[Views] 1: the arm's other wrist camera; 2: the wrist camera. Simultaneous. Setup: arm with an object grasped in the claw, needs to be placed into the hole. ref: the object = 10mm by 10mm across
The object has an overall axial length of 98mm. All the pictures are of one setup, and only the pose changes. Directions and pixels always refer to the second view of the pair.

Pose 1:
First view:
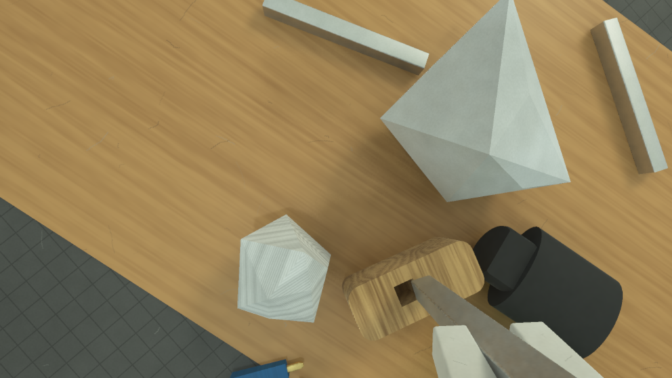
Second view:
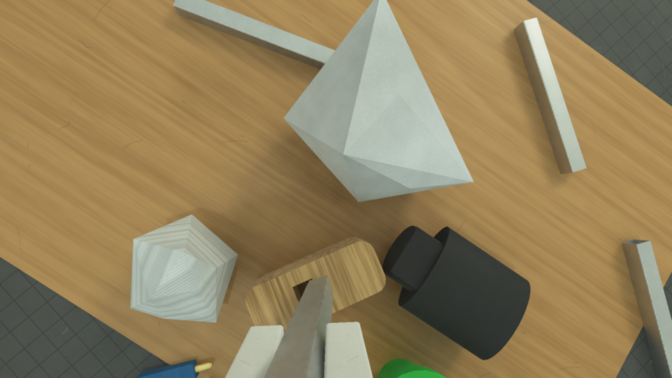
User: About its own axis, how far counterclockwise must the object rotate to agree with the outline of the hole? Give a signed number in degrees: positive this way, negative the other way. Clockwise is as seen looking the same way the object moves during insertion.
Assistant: 5
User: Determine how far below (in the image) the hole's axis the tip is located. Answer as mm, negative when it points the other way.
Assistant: -2.9
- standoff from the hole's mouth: 3.1 mm

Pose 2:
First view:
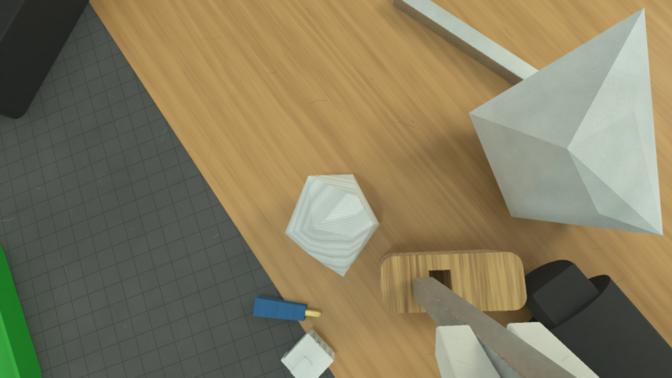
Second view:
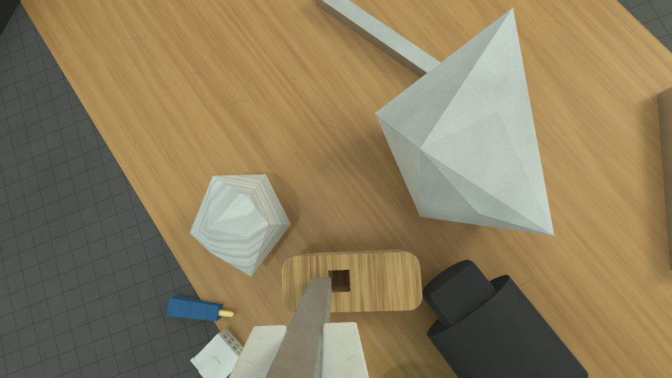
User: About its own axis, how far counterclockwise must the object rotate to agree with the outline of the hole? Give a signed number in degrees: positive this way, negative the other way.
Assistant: 0
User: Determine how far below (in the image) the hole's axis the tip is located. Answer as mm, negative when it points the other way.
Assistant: 3.0
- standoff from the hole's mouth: 2.4 mm

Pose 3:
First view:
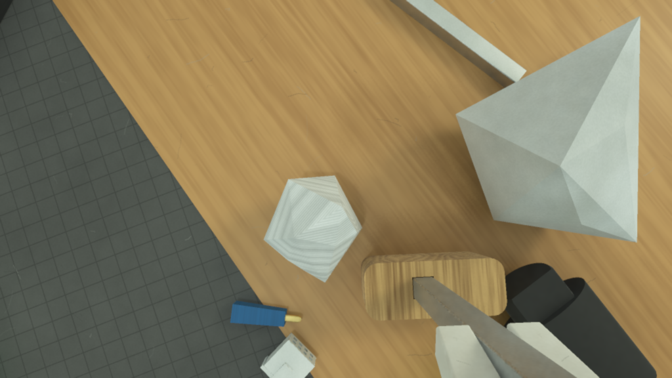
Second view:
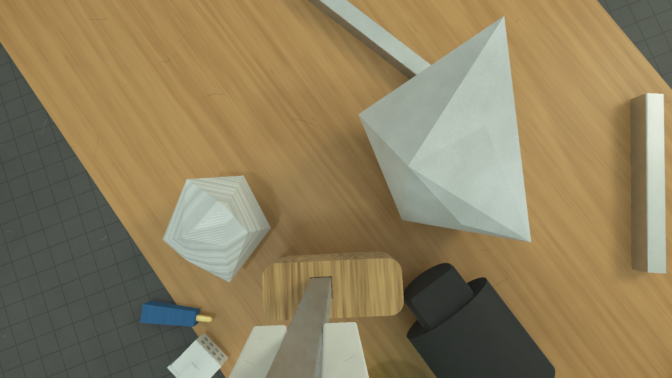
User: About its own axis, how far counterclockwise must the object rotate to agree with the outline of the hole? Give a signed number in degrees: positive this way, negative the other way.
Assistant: 0
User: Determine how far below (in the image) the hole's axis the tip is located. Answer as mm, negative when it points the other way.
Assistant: 0.0
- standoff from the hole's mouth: 0.1 mm

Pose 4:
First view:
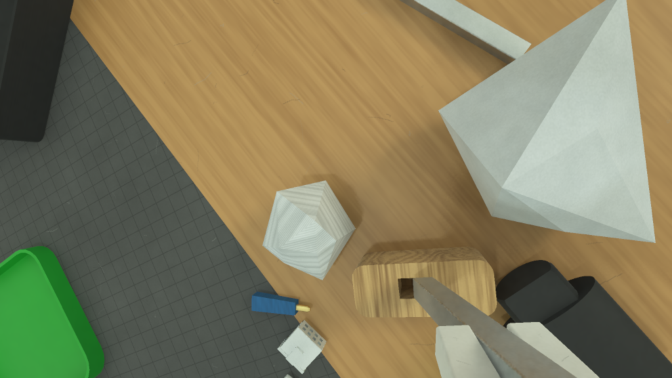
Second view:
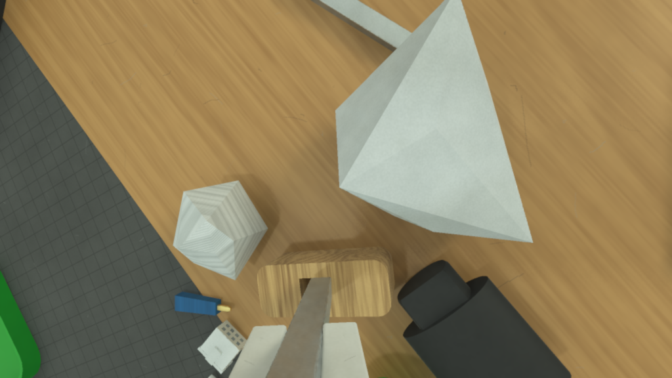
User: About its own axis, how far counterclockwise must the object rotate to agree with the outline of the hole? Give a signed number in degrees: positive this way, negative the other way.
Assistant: 3
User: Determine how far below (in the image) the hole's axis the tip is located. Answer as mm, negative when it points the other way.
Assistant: -2.1
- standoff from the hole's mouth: 3.3 mm

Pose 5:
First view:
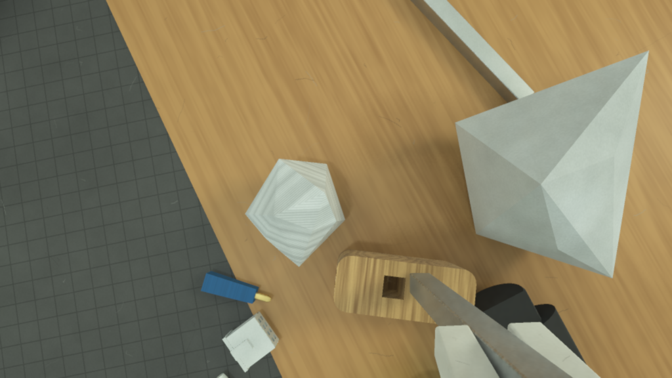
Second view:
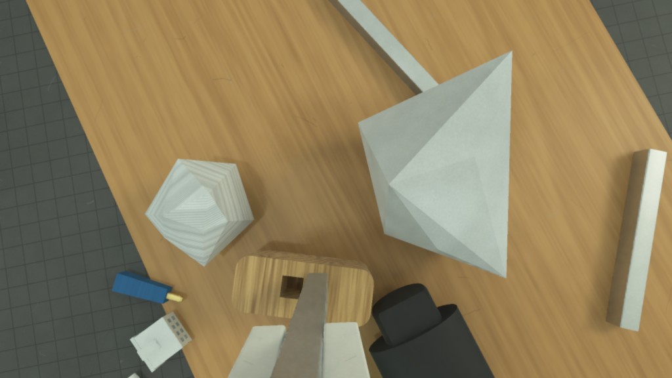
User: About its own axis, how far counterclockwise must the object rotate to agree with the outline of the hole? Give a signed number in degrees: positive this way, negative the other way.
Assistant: -7
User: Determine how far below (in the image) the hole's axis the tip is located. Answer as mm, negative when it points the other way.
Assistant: -2.2
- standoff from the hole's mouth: 0.4 mm
